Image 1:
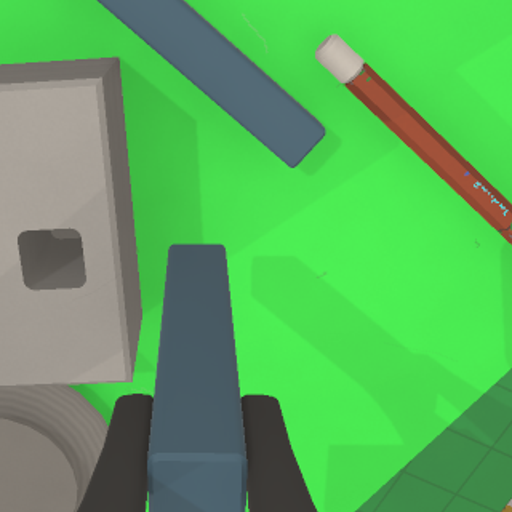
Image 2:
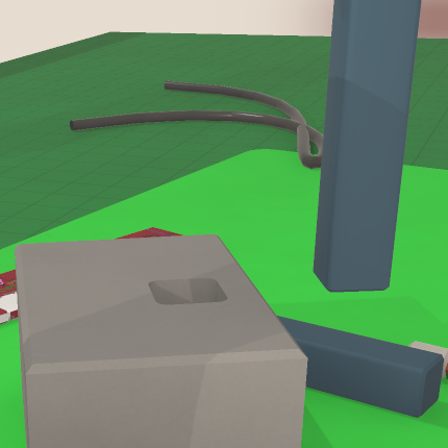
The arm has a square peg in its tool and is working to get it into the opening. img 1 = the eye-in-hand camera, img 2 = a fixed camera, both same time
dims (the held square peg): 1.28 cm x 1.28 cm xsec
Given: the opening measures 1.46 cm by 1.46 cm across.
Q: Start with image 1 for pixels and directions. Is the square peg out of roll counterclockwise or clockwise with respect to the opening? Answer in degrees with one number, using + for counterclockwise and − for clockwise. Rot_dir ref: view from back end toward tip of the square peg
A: -3
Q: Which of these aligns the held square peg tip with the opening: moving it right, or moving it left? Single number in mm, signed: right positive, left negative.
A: -32
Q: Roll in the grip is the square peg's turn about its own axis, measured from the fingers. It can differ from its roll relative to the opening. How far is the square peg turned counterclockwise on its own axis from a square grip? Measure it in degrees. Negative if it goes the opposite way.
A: 0
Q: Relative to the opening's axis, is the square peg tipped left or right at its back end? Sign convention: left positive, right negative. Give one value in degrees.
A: 0
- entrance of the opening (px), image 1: [52, 259]
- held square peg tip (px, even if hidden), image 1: [197, 269]
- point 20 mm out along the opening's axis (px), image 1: [34, 295]
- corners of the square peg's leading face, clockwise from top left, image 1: [171, 245], [222, 245], [221, 292], [172, 292]
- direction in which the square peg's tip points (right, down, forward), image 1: [0.03, -0.38, 0.93]
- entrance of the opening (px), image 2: [187, 290]
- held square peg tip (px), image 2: [350, 281]
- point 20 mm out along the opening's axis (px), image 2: [189, 195]
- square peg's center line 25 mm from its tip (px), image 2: [361, 159]
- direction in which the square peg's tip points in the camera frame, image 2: [0.03, 0.91, 0.42]
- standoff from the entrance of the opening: 1 mm
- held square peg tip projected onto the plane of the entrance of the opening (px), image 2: [349, 288]
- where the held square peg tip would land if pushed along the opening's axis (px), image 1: [197, 267]
